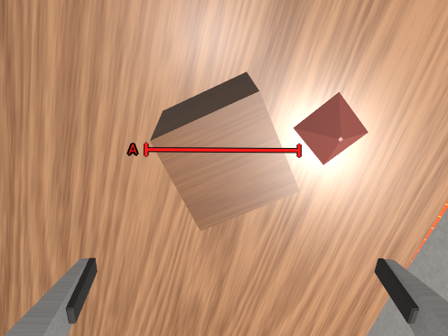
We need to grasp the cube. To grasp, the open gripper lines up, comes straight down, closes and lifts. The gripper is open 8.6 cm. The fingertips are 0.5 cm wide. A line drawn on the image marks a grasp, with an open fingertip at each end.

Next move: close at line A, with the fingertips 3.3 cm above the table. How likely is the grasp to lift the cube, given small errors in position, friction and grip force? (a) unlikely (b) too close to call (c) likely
c
